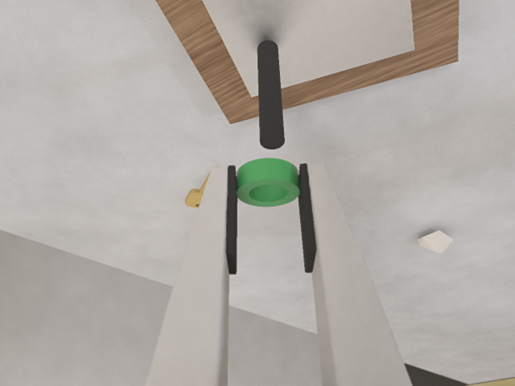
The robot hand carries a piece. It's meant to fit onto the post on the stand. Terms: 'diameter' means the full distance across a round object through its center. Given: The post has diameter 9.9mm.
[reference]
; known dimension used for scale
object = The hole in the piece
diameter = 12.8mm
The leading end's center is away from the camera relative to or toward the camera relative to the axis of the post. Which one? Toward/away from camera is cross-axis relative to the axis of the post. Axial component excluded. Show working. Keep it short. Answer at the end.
Leading end at [267, 173], post at [272, 141]
Gap along the axis ≈ 24.3 mm
Pushed straight on, it lands at [265, 121]
Its miss has a component of 20.1 px toward the camera
Scale that way ≈ 1.78 px/mm
Offset = 20.1 / 1.78 = 11.3 mm
So: Toward

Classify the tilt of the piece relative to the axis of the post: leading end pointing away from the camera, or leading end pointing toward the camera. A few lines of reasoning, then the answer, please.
If it were straight, the piece would be seen about 53° from end-on
It's seen about 61° from end-on
Its back end leans 61 - 53 = 8° away from the camera, so its leading end points toward the camera
So: Toward
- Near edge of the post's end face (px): [271, 132]
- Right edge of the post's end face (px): [284, 140]
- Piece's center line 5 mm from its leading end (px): [267, 186]
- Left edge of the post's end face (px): [259, 142]
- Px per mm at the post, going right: 2.5
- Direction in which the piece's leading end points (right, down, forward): [-0.02, -0.89, 0.45]
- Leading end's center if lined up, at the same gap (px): [274, 191]
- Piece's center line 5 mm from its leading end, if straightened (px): [267, 185]
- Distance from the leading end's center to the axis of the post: 11.5 mm
